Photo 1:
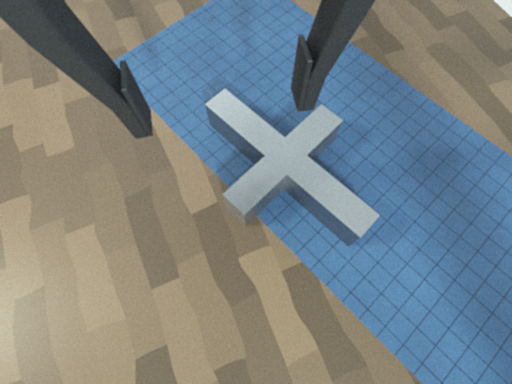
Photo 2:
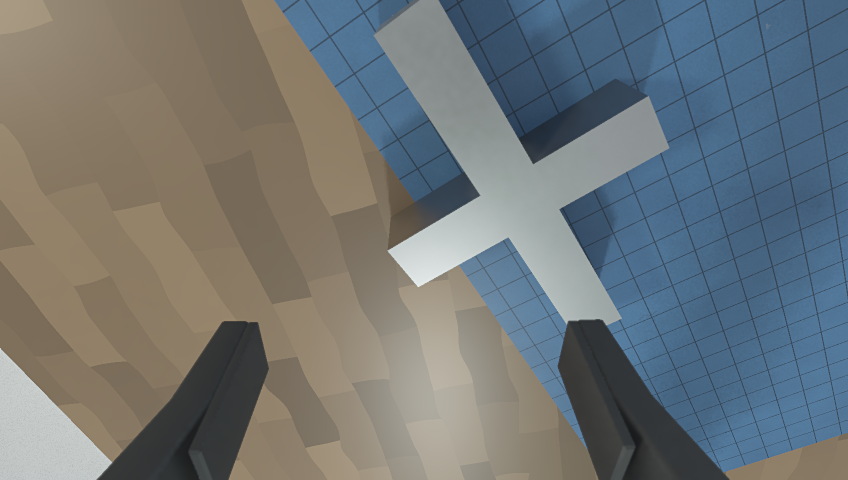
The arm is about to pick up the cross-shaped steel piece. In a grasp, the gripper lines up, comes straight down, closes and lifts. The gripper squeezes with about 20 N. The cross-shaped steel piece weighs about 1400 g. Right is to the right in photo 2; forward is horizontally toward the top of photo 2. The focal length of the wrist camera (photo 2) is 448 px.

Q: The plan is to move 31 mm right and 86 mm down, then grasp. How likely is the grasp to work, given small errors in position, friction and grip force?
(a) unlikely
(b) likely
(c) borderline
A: b

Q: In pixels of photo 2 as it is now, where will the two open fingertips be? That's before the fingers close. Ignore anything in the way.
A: [395, 200] and [577, 200]
